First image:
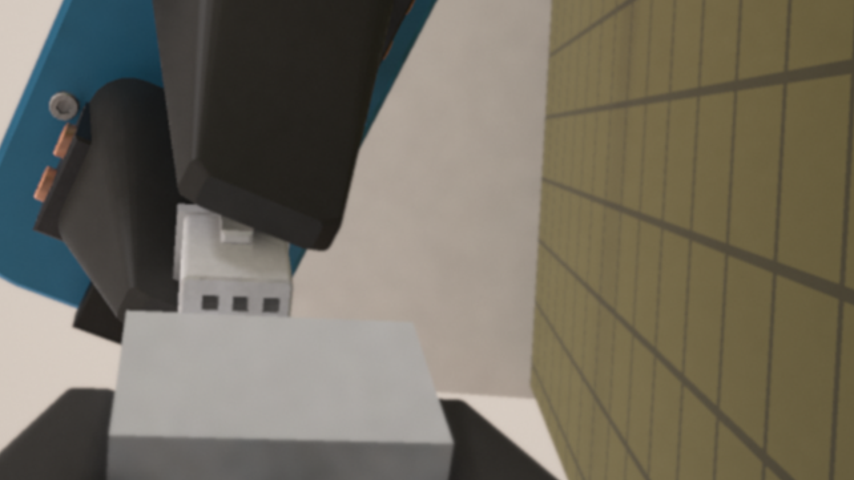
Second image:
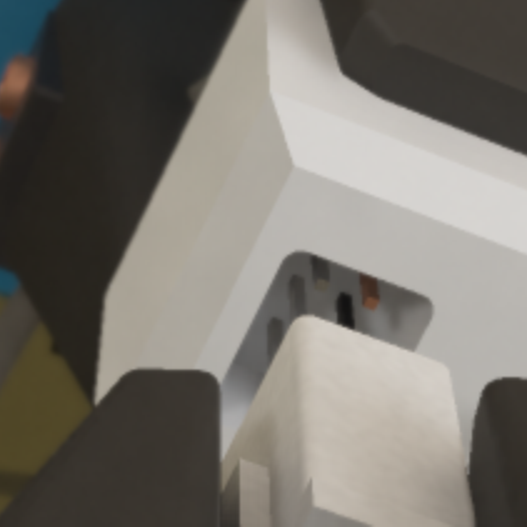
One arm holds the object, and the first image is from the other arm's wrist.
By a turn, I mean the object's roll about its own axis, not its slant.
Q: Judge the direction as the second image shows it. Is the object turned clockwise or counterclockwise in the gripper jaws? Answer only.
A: clockwise

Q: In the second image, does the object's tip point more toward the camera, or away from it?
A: away
